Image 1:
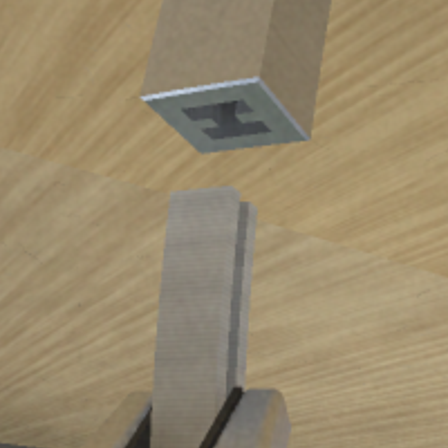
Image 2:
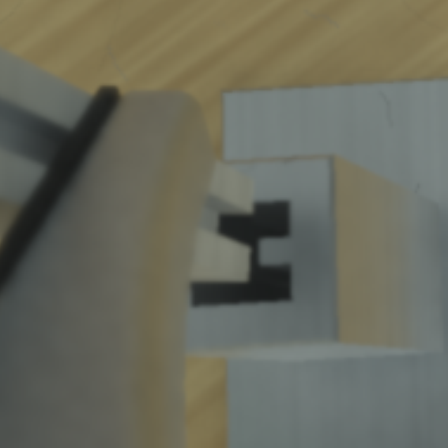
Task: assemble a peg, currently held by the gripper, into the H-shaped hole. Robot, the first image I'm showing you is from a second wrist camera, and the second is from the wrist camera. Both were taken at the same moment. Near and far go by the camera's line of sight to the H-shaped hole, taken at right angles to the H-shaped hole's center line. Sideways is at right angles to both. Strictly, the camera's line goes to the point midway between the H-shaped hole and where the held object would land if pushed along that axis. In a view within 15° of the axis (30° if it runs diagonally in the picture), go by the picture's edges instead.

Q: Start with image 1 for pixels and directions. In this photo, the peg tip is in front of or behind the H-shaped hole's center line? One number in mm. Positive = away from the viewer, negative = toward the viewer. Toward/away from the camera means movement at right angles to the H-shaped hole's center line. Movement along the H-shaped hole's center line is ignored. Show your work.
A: Image 1: leading end at (214, 199), H-shaped hole at (226, 120)
Image 2: leading end at (199, 230), H-shaped hole at (240, 253)
Let g be the gap along the axis, d the offset away from image 1's camera, and s the offset to the right in image 1
s ≈ 0.1 mm
In image 1 it looks 9.9 mm out along the axis: 0.89 g + 0.45 d = 9.9
In image 2 it looks -1.1 mm across the axis (down is positive): -0.97 d - 0.25 s = -1.1
Solving: g = 10.6 mm, d = 1.1 mm
=> +1.1
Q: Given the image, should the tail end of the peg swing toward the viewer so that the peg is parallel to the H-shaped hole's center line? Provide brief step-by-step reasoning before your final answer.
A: Leading end at (214, 199)
20 mm back along its center line: (201, 359)
If it were straight, that would be at (196, 357)
The difference has a component of 1.8 px away from the viewer
At about 1.88 px/mm, that's 1.8 / 1.88 = 1.0 mm
Its tail end leans asin(1.0 / 20) = 3° that way, so its leading end points toward the viewer
=> Yes
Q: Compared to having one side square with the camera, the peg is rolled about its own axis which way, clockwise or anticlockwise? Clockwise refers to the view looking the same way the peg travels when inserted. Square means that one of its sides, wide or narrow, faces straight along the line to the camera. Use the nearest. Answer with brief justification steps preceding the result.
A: Across its leading end, its midline runs from (185, 202) to (245, 197)
Square to the camera, that would run from (181, 197) to (247, 202)
So it's rolled about 27° anticlockwise
=> Anticlockwise
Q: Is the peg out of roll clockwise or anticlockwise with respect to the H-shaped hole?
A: Clockwise
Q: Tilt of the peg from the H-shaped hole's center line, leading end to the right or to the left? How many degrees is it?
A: Left, 2°
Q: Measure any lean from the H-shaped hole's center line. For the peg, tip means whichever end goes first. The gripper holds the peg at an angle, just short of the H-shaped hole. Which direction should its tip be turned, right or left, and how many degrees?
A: Right, 2 degrees
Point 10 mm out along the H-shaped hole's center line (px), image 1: (215, 192)
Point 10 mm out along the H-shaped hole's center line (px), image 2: (196, 243)
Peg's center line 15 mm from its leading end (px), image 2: (118, 198)
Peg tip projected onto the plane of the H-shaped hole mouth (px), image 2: (246, 241)
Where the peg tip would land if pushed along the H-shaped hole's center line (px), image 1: (226, 124)
